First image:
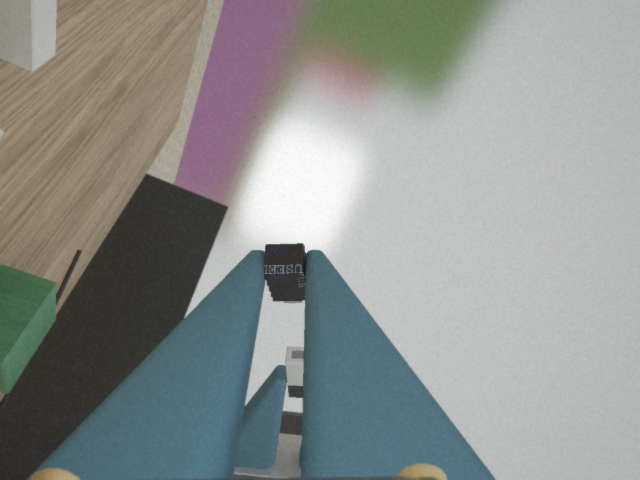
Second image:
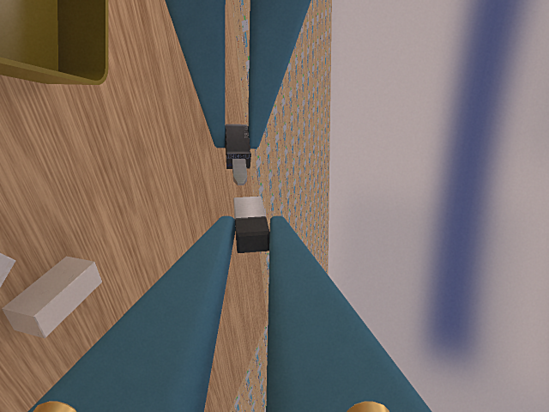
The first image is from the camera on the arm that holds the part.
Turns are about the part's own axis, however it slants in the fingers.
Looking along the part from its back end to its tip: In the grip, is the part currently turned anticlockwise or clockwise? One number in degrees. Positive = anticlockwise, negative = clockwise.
1
